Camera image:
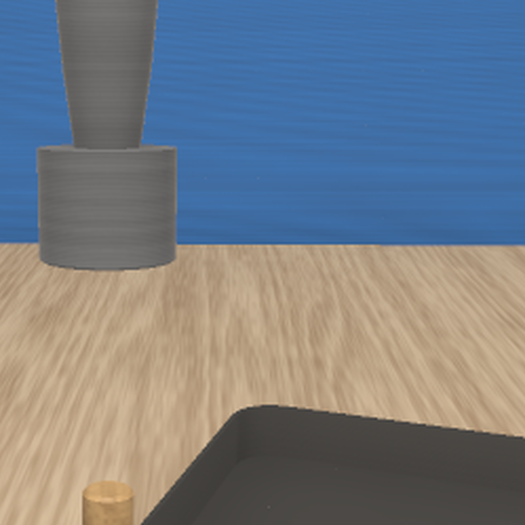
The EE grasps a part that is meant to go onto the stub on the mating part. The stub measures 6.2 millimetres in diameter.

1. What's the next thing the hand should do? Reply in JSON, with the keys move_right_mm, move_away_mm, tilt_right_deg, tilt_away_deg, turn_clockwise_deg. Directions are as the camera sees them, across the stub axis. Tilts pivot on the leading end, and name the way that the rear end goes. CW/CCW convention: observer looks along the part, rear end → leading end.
{"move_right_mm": 0.0, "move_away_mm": 0.0, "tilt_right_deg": 0, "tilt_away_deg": 0, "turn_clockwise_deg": 0}
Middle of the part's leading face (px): (107,259)
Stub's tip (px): (108,488)
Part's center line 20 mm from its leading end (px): (106,73)
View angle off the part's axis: 80.9 degrees
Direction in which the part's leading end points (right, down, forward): [0.00, 0.97, 0.25]
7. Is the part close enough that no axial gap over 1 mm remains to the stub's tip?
No
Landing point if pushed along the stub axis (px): (108,488)
